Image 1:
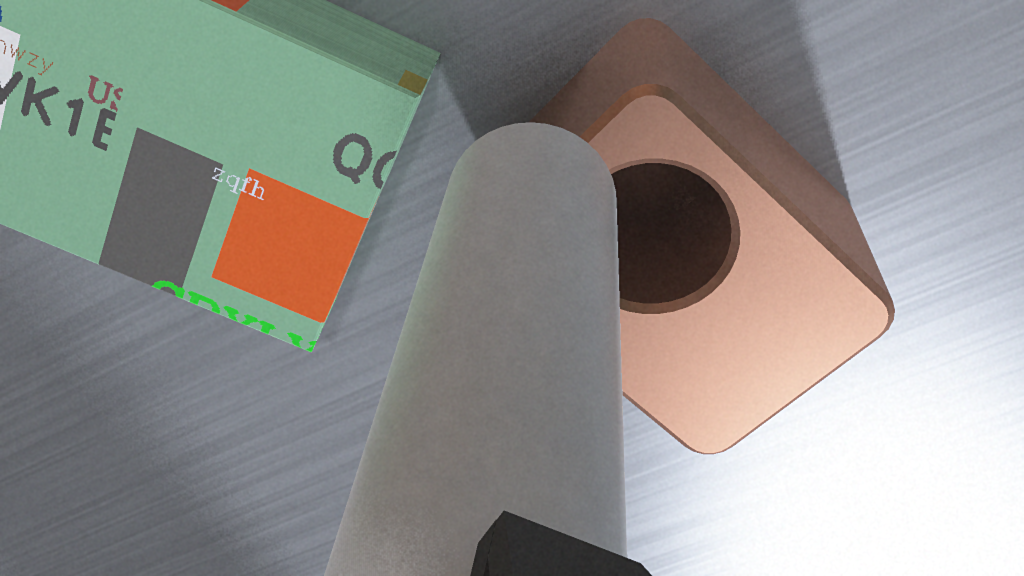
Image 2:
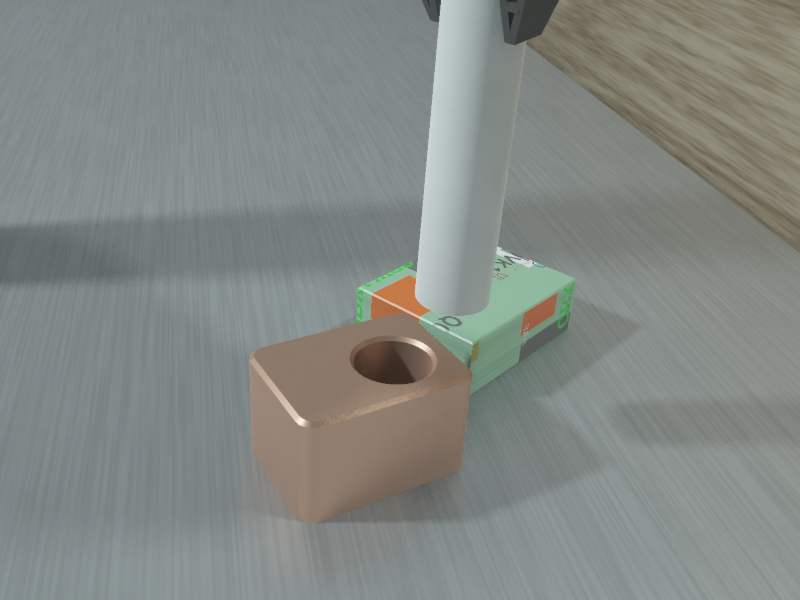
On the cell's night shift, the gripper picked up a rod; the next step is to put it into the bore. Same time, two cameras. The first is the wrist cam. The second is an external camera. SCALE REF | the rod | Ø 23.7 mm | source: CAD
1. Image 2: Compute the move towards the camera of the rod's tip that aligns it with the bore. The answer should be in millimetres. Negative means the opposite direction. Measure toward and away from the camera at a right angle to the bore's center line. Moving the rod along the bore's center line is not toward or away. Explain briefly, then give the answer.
Image 2: tip at (452, 295), bore at (393, 359)
Image 1: tip at (531, 203), bore at (651, 239)
Let g be the gap along the axis, d the offset away from image 2's camera, and s the offset to the right in image 2
s ≈ 16.8 mm
In image 2 it looks 21.0 mm out along the axis: 0.83 g + 0.55 d - 0.02 s = 21.0
In image 1 it looks -16.4 mm across the axis (right is positive): -0.99 d - 0.12 s = -16.4
Solving: g = 16.1 mm, d = 14.5 mm
So: 14.5

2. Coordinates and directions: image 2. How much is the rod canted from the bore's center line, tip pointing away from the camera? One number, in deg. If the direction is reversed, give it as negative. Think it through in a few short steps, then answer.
If it were straight, the rod would be seen about 61° from end-on
It's seen about 60° from end-on
Its back end leans 61 - 60 = 1° towards the camera, so its tip points away from the camera
So: 1
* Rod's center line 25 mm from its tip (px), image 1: (519, 287)
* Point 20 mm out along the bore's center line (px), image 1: (655, 302)
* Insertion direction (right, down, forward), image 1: [0.09, -0.49, 0.87]
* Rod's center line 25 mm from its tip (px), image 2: (460, 224)
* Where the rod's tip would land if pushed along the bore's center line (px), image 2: (448, 338)
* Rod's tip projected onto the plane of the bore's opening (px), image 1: (538, 159)
